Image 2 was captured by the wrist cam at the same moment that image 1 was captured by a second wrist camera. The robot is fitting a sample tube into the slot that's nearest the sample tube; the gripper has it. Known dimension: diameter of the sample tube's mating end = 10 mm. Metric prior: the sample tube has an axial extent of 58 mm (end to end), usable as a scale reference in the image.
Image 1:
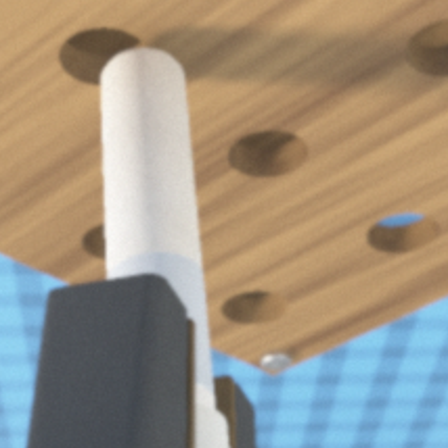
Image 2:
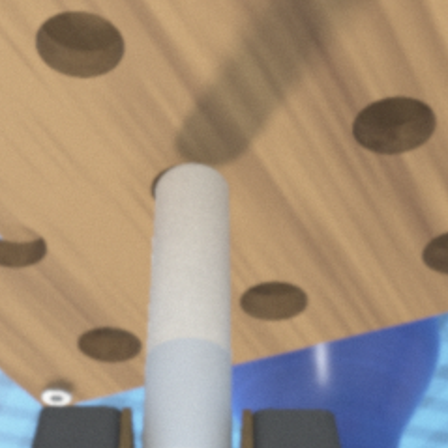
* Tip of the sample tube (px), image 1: (142, 73)
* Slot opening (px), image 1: (103, 57)
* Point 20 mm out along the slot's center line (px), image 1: (102, 191)
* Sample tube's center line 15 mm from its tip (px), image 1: (148, 173)
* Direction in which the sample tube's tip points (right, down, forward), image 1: [-0.06, -0.76, 0.64]
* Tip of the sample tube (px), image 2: (192, 186)
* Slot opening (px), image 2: (189, 190)
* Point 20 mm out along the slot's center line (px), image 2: (186, 306)
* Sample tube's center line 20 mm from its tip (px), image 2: (190, 304)
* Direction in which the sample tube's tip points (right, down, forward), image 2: [0.02, -0.73, 0.69]
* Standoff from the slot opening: 3.6 mm
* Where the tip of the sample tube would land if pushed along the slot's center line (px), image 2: (193, 167)
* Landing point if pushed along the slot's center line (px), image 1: (141, 50)
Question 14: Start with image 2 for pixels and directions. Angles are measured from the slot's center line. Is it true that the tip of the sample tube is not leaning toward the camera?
Yes
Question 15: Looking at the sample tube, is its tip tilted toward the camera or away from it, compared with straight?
away
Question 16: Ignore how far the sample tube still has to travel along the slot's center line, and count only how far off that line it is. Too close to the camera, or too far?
Too close.
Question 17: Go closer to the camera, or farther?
Farther.
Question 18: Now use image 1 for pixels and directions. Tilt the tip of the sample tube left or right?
Right
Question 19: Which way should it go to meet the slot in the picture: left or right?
Left
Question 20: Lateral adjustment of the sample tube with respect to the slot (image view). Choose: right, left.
Left
